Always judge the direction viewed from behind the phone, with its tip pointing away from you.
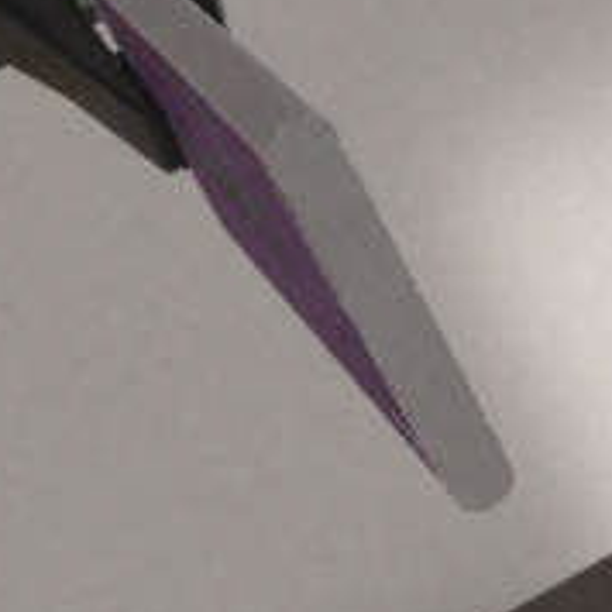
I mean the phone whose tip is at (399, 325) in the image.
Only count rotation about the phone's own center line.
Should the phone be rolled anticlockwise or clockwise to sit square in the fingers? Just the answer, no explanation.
Anticlockwise

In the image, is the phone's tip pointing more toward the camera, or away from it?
Toward
